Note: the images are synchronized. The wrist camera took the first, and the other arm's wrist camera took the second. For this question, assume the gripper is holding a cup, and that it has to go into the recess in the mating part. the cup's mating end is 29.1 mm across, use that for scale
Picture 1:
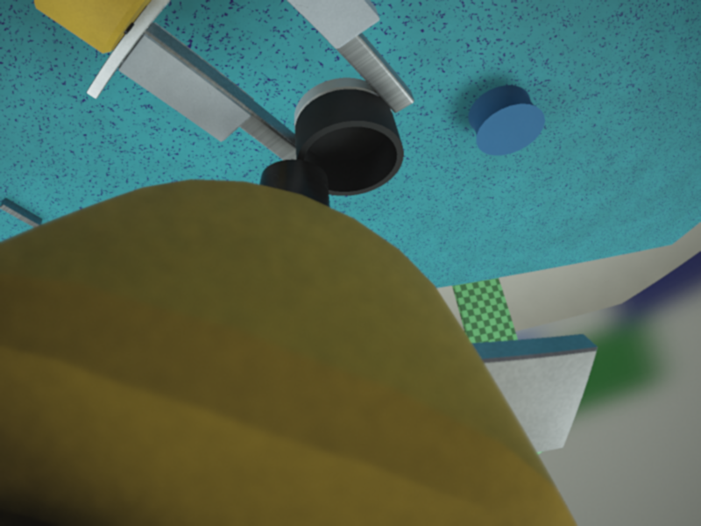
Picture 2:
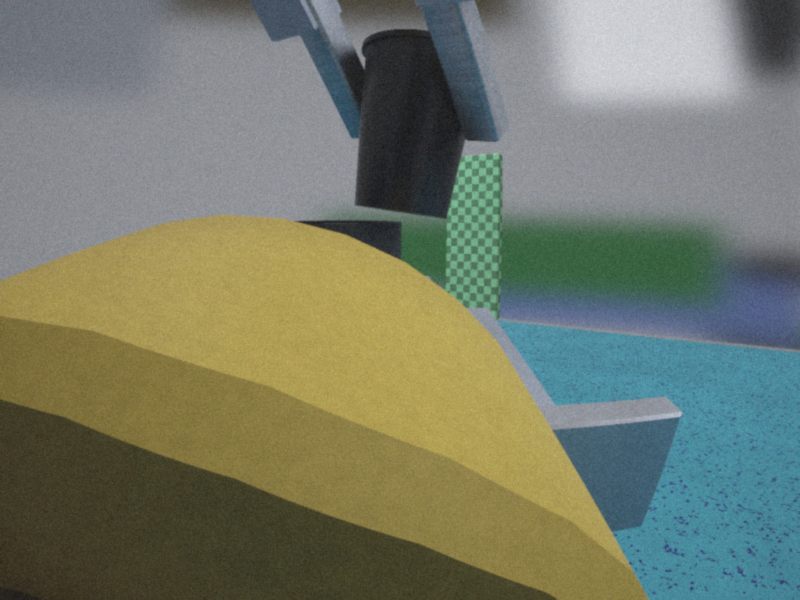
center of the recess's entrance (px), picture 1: [350, 162]
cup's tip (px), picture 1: [294, 180]
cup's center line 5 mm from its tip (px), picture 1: [293, 189]
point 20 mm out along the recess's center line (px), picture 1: [357, 197]
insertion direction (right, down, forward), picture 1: [-0.13, -0.87, 0.48]
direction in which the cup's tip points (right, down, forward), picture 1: [-0.03, -0.91, 0.41]
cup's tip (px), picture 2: [400, 211]
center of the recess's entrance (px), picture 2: [332, 221]
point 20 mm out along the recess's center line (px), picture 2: [333, 163]
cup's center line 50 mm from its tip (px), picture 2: [423, 61]
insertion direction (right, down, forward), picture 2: [-0.01, 0.98, 0.19]
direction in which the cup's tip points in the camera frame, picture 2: [-0.15, 0.97, 0.17]
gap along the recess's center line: 3.4 mm
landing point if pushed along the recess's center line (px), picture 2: [400, 222]
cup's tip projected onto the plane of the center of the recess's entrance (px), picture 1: [293, 174]

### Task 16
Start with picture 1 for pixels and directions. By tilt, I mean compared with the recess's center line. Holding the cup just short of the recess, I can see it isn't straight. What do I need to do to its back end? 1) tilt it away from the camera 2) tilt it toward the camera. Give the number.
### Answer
2

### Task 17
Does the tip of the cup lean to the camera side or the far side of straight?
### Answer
It leans to the camera side, by 5°.

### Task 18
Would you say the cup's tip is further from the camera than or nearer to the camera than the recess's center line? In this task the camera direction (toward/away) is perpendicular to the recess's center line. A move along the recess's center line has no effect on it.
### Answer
further

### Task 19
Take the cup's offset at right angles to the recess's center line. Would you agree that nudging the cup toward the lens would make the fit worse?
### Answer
No

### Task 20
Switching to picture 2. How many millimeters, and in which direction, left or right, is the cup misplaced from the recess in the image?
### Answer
22.1 mm, right

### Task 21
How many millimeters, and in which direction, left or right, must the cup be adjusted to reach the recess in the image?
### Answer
22.1 mm, left
